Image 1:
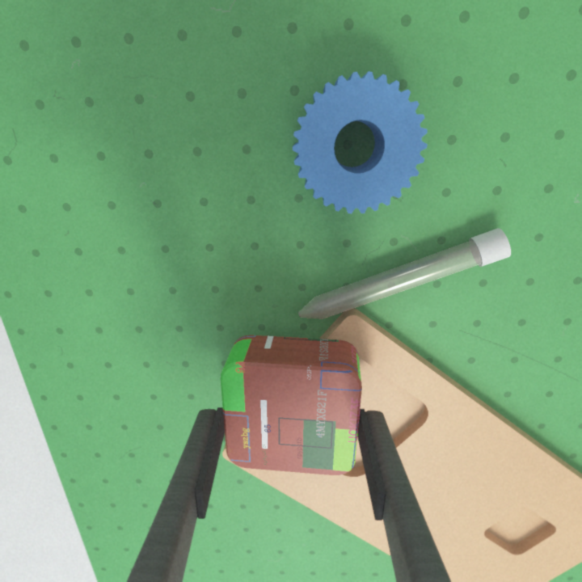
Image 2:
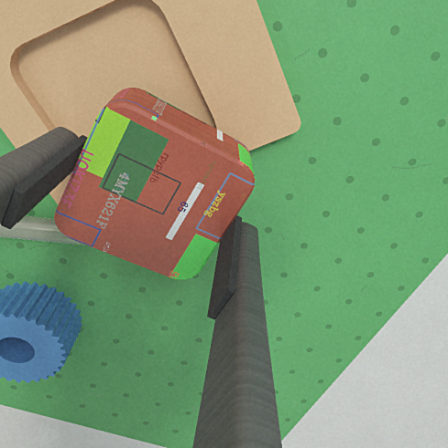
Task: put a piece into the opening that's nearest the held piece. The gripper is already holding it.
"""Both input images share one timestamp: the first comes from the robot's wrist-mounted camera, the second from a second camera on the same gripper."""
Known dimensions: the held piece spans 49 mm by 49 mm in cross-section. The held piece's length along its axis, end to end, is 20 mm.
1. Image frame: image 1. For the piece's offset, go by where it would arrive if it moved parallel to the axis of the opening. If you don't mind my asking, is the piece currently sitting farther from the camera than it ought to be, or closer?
closer

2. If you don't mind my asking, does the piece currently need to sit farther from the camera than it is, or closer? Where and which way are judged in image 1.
farther

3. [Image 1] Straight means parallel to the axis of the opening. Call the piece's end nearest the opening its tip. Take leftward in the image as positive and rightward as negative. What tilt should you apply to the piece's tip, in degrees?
3°

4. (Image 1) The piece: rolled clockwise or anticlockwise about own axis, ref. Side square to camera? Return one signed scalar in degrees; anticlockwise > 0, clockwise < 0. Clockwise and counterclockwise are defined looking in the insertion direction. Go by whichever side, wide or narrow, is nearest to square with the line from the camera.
+6
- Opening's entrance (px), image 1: (348, 419)
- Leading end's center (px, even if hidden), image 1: (294, 388)
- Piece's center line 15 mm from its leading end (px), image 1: (291, 414)
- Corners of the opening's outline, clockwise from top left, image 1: (340, 344), (437, 412), (355, 483), (263, 426)
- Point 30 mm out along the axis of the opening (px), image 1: (356, 477)
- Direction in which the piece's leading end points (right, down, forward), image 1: [0.10, -0.40, 0.91]
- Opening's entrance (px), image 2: (118, 102)
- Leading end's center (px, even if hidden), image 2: (162, 175)
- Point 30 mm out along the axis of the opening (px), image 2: (86, 130)
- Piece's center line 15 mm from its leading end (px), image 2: (156, 195)
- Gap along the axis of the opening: 1.6 mm
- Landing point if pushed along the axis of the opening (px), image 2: (163, 174)
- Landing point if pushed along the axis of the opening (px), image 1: (294, 386)

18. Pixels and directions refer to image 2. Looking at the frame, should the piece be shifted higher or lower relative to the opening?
Higher

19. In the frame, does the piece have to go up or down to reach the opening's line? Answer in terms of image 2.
It has to go up in the frame.
